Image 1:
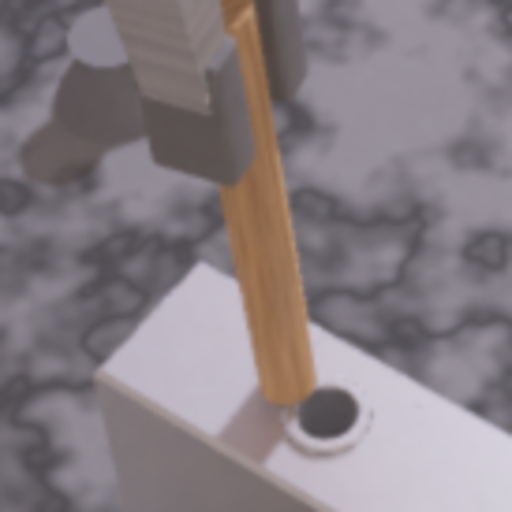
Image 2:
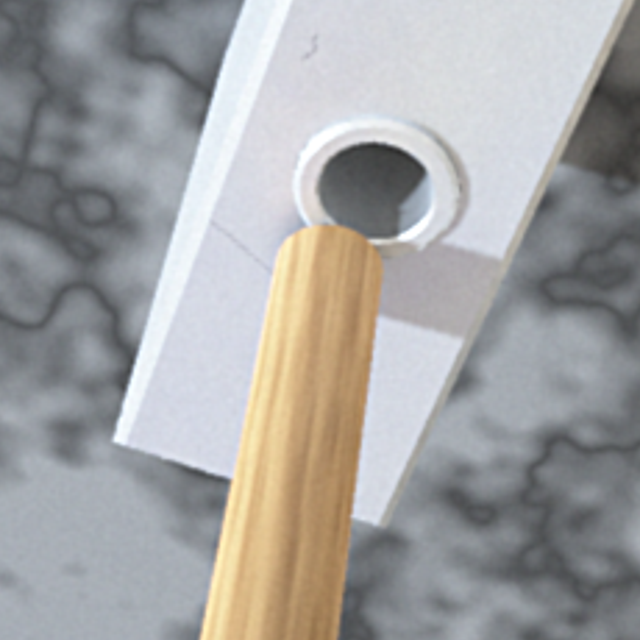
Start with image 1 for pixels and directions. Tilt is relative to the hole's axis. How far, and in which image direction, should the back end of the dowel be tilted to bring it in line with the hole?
2° to the right
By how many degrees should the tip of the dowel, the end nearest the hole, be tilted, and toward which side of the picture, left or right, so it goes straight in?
2° to the left
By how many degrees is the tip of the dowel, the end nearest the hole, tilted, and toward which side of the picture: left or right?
2° to the right
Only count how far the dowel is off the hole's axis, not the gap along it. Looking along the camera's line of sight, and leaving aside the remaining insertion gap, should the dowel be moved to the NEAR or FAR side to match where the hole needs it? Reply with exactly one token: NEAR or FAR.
NEAR
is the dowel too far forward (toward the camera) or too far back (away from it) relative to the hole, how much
too far back, 5.5 mm
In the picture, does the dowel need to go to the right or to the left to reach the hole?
It needs to go to the right.
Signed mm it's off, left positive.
4.4 mm
